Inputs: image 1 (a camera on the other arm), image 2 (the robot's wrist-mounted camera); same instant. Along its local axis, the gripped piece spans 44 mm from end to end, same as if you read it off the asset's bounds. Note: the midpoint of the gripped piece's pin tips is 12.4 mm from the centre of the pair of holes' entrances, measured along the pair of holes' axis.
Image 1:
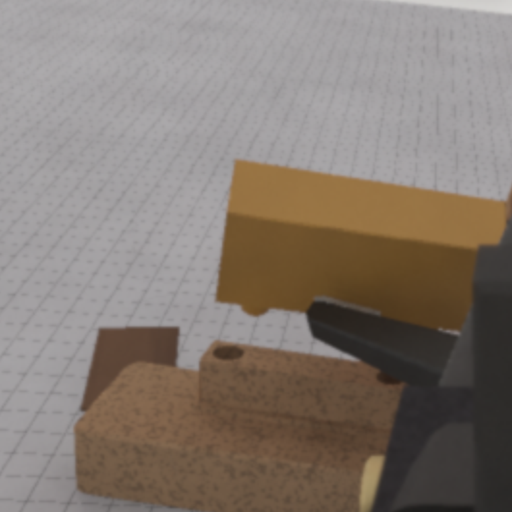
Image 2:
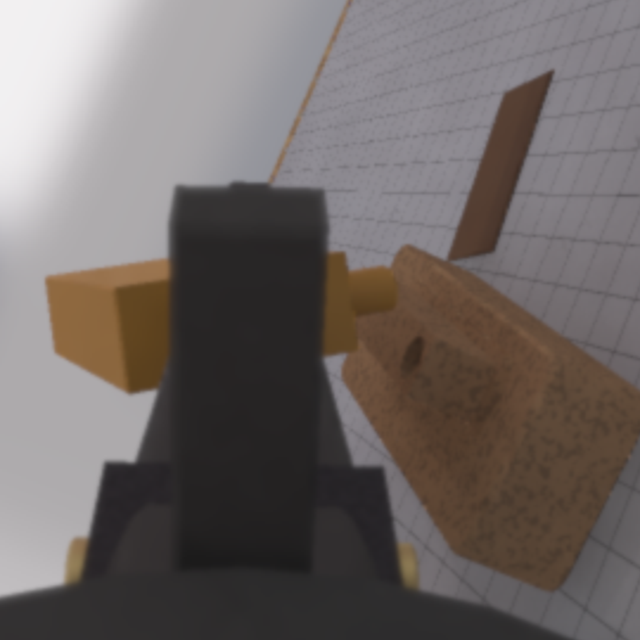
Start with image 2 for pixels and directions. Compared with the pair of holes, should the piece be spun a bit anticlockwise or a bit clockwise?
clockwise

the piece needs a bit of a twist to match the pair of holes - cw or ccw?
cw

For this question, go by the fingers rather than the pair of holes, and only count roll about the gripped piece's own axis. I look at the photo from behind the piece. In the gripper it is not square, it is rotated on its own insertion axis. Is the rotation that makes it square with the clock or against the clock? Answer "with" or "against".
with

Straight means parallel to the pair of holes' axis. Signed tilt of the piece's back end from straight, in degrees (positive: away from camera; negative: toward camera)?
-10.8°

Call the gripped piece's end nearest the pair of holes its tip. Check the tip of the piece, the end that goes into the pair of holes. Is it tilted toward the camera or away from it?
Away from it

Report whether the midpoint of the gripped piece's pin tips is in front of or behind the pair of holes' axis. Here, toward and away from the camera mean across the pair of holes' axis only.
in front

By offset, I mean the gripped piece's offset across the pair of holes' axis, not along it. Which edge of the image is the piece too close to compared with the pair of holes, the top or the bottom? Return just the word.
top

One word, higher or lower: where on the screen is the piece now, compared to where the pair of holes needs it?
higher

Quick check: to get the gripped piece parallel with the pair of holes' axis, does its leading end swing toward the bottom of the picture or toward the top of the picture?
down

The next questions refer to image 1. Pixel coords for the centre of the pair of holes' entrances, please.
(309, 365)

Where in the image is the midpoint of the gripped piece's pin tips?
(340, 315)

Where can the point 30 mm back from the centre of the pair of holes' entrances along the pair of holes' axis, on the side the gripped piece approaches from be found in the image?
(315, 251)

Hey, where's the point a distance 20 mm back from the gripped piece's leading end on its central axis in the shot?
(354, 269)

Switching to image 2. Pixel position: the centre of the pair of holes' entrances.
(381, 323)

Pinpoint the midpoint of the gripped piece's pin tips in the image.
(336, 283)

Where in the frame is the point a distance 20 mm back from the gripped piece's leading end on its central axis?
(225, 301)

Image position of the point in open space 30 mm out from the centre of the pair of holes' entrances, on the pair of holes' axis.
(229, 256)

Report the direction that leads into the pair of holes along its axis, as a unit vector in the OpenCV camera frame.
[0.90, 0.41, 0.18]

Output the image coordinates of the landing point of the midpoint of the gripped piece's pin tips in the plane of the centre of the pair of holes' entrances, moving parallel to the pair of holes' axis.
(400, 311)

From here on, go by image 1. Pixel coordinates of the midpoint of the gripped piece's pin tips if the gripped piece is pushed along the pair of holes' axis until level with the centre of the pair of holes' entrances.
(337, 360)

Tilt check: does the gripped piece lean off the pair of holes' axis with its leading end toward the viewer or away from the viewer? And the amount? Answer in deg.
31.5 degrees away
